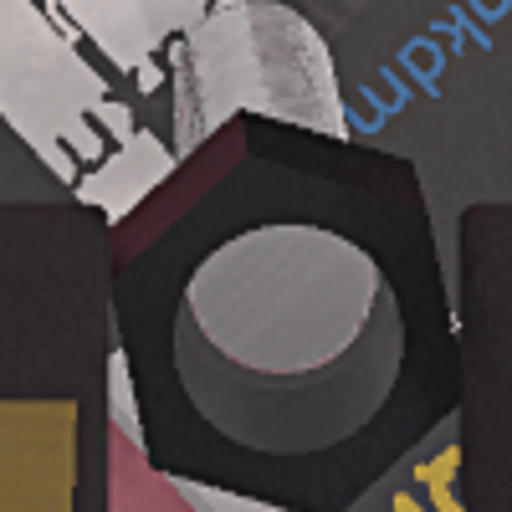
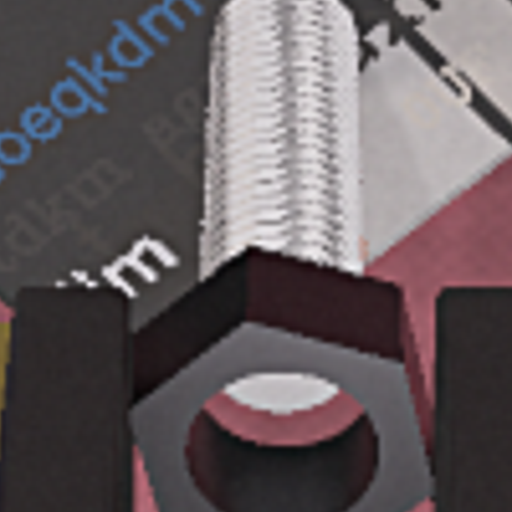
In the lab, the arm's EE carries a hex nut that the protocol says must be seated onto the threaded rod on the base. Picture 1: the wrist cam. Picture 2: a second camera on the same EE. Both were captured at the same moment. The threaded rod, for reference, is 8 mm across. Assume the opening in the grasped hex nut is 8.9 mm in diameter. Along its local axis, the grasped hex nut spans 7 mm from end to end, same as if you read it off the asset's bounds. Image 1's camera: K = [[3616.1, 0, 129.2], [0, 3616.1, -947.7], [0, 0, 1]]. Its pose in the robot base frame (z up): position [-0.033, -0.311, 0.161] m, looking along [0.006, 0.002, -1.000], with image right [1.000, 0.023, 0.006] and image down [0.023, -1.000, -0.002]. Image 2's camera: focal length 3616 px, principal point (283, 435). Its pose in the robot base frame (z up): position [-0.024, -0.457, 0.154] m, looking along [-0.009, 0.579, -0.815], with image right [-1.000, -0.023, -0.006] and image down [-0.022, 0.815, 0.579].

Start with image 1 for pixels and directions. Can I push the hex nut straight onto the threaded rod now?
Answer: Yes. It's lined up and straight, so slide it straight on.
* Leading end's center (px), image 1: (278, 281)
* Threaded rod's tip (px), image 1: (281, 281)
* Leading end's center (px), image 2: (284, 369)
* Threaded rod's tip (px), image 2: (281, 349)
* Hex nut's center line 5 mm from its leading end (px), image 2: (283, 430)
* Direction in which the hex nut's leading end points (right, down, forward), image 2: [0.01, -0.58, 0.81]
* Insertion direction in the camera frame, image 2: [0.01, -0.58, 0.82]
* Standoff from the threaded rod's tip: 1.1 mm
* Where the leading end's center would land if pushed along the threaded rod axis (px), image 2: (284, 356)
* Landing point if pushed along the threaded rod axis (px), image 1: (277, 272)
